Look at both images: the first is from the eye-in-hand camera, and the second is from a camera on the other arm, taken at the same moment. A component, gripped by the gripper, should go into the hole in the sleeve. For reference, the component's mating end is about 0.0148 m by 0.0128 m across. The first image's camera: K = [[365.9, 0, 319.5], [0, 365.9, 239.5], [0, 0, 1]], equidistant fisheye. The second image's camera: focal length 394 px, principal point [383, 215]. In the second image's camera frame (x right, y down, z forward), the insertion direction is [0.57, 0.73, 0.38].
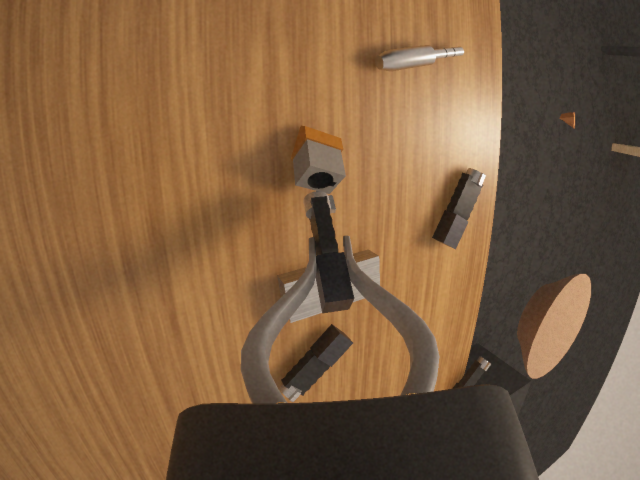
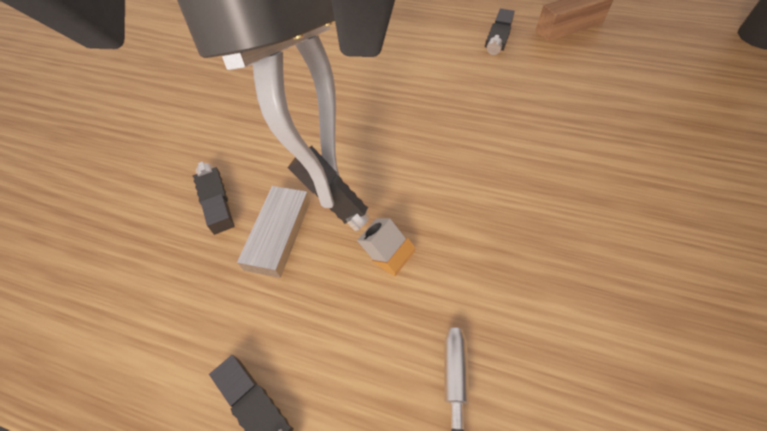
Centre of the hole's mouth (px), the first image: [320, 180]
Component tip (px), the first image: [315, 198]
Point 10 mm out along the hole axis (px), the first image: [322, 196]
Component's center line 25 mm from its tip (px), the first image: [324, 242]
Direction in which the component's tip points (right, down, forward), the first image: [-0.17, -0.87, 0.46]
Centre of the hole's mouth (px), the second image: [373, 229]
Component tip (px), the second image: [361, 221]
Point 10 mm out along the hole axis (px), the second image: [364, 218]
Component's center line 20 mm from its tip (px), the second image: [341, 200]
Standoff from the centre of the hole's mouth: 7 mm
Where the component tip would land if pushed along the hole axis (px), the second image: [368, 229]
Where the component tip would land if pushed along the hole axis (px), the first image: [314, 187]

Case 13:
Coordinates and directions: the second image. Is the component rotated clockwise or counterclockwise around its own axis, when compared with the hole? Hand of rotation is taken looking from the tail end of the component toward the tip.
Counterclockwise

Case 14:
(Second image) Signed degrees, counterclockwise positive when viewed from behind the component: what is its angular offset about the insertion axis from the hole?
+25

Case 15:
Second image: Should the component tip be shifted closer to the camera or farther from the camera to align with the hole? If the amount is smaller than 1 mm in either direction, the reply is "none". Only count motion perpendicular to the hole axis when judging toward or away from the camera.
Closer

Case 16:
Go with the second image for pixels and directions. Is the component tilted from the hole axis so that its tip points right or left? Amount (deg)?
4 degrees right

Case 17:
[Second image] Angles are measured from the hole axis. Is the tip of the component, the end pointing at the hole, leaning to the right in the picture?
Yes

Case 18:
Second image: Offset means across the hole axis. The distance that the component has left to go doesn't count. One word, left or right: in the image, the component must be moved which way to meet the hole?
right

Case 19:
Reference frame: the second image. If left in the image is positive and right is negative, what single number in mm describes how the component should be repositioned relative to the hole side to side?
-2 mm
